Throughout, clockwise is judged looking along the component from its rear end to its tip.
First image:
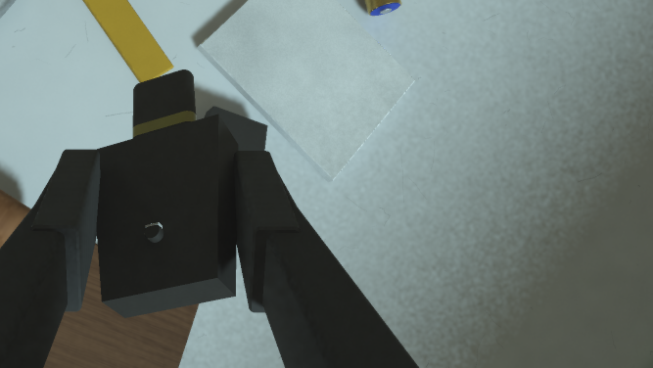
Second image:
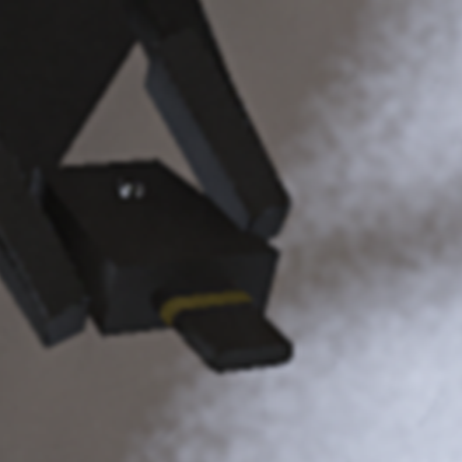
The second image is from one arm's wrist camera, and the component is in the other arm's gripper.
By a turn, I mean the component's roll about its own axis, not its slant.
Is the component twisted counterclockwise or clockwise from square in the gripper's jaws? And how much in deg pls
Counterclockwise, 25 deg
